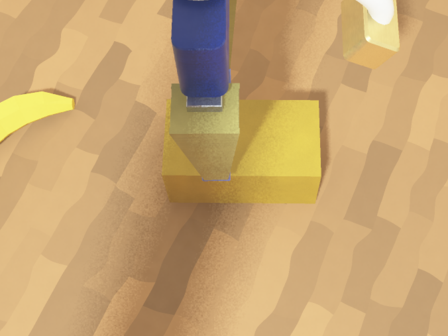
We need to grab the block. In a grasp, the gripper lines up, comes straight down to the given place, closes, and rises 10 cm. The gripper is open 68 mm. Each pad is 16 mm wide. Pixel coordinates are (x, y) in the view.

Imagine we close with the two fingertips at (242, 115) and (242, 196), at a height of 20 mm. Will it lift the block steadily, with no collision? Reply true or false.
true
